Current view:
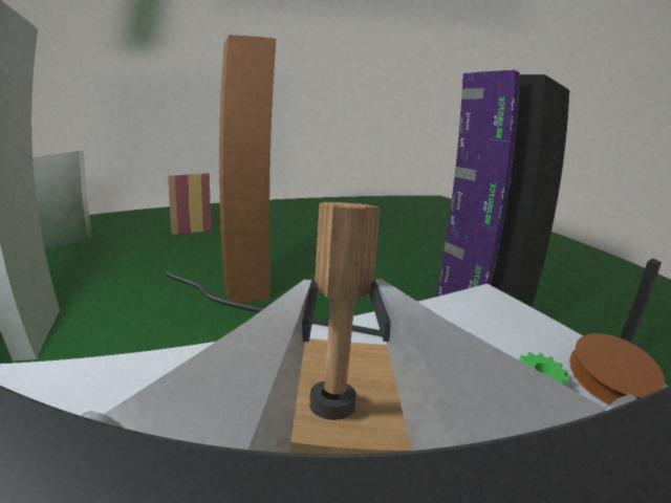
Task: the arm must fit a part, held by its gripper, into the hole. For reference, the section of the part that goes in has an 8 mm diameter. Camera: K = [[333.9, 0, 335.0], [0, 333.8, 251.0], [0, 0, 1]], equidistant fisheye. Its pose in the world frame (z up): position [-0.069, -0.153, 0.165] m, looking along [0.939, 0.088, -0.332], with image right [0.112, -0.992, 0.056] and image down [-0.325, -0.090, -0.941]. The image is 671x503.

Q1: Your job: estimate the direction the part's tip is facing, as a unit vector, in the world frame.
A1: [-0.14, 0.00, -0.99]

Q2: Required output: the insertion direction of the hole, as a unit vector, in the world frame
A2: [-0.14, -0.01, -0.99]

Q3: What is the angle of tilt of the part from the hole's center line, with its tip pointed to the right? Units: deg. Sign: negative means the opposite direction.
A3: 0

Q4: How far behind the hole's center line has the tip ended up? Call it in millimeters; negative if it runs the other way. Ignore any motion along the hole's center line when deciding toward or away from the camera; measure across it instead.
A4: -1.1

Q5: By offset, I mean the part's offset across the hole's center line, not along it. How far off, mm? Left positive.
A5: -0.6 mm
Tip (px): (335, 387)
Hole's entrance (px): (333, 392)
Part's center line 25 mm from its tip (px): (340, 326)
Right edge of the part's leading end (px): (346, 388)
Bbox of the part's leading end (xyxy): [324, 381, 346, 394]
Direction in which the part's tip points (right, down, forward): [-0.07, 0.98, 0.20]
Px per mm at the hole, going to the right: 2.7
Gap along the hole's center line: 3.1 mm
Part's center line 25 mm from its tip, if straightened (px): (340, 326)
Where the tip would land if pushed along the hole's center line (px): (334, 394)
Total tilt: 0°
